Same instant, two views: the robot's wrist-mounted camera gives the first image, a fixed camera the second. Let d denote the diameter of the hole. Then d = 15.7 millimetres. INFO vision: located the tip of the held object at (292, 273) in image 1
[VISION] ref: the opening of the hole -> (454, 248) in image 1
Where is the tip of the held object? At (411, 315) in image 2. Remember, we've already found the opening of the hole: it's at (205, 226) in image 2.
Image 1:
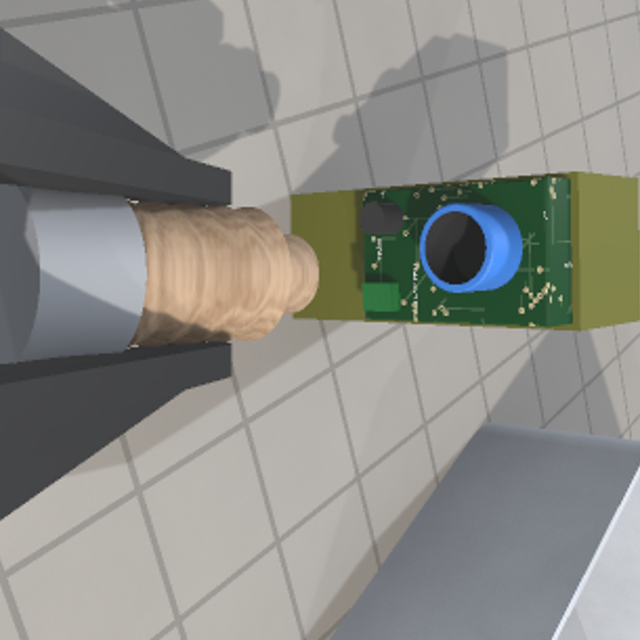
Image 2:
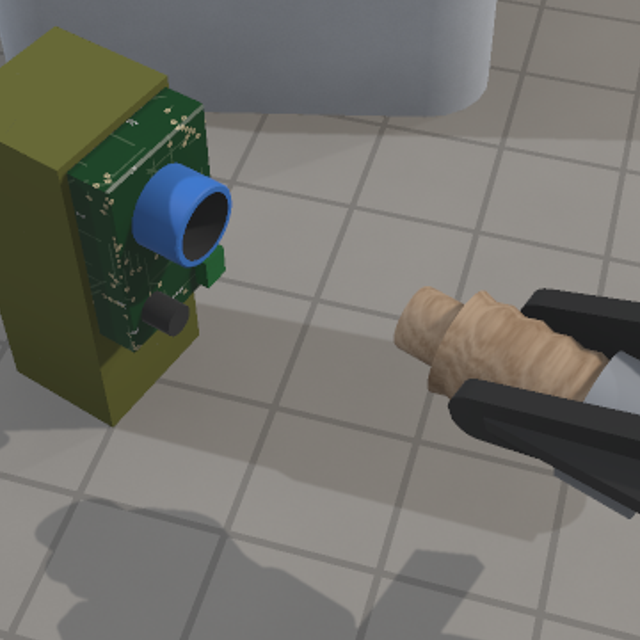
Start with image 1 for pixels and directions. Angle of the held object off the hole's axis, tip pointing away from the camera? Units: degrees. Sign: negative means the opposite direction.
-2

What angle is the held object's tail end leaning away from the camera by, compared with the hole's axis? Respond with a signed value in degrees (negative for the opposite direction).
+2

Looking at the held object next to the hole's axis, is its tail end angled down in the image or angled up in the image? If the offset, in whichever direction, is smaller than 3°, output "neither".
neither

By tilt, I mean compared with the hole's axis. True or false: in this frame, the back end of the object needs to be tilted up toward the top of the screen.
False

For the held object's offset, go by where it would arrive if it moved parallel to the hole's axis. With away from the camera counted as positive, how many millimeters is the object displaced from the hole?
1.7 mm

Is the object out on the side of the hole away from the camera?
Yes

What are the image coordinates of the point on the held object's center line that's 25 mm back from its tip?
(174, 273)

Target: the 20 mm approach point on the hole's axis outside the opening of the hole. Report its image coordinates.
(396, 249)

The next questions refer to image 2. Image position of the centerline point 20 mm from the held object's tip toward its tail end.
(499, 364)

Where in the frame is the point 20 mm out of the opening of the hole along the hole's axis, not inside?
(284, 265)

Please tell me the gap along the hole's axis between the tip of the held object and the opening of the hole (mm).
47.6

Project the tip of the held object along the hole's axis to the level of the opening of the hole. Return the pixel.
(217, 220)

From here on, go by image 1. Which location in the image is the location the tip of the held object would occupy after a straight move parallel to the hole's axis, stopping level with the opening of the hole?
(448, 266)

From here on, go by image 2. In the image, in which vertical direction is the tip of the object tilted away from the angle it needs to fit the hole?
Up
